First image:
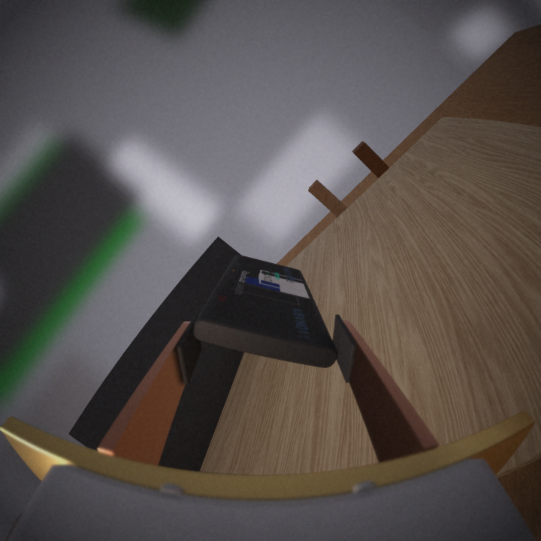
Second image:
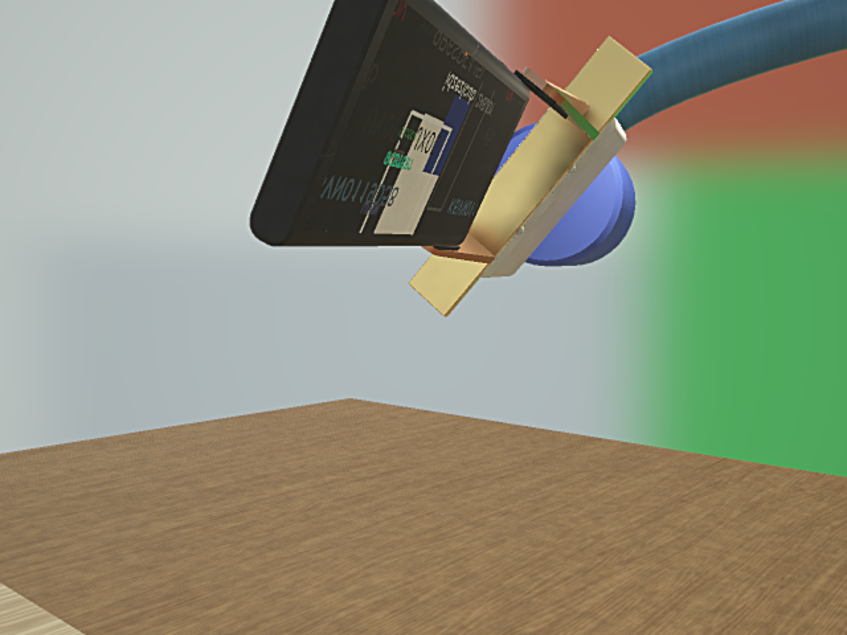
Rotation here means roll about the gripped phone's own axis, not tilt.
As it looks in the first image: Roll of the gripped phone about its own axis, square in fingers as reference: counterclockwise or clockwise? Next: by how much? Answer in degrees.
clockwise, 15°
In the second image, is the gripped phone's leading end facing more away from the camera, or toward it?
toward
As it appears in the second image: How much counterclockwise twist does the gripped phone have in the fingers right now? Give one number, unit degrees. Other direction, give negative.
15
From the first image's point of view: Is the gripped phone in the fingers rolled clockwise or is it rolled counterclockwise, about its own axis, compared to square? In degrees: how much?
clockwise, 15°
